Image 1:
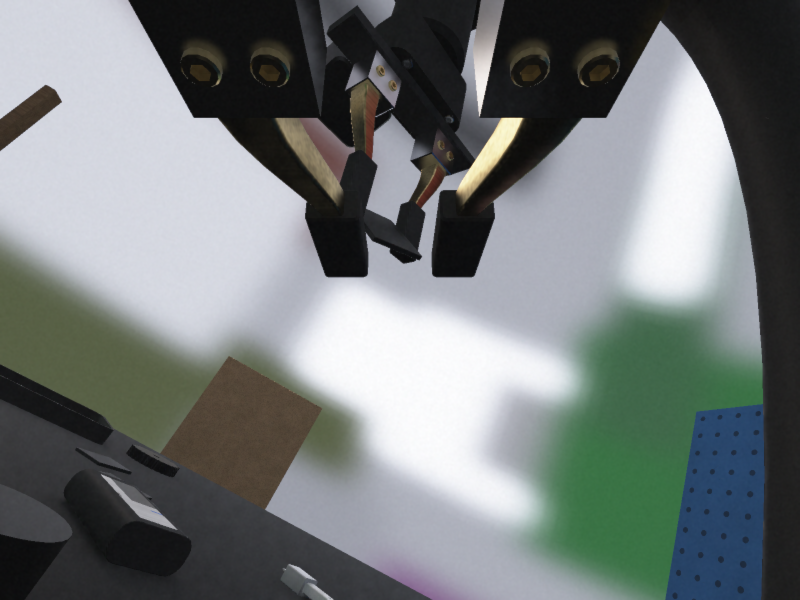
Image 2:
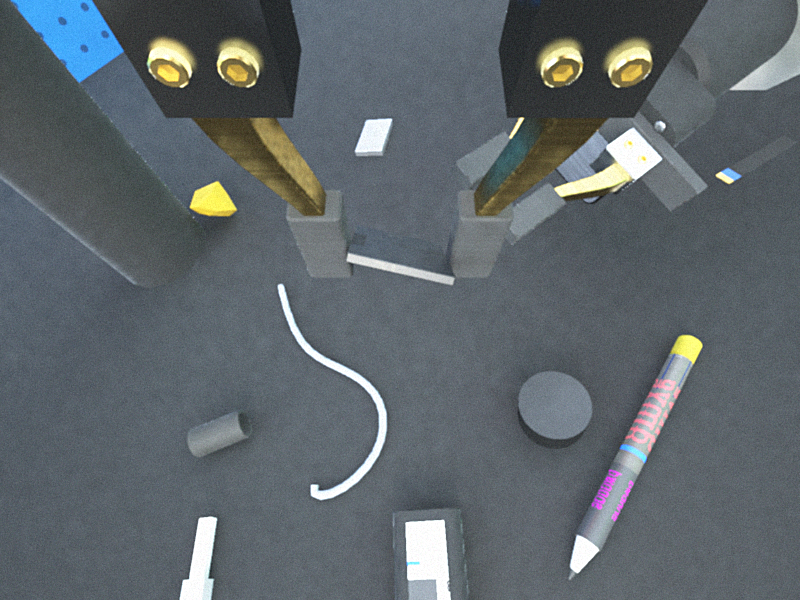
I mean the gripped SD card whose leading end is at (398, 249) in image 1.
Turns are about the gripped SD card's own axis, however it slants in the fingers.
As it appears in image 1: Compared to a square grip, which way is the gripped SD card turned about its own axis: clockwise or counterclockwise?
counterclockwise
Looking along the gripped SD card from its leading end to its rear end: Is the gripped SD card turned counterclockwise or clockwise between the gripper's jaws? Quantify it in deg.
counterclockwise, 13.6°
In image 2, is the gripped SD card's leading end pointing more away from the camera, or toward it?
away
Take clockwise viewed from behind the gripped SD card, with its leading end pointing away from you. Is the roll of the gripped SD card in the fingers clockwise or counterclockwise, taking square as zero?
clockwise
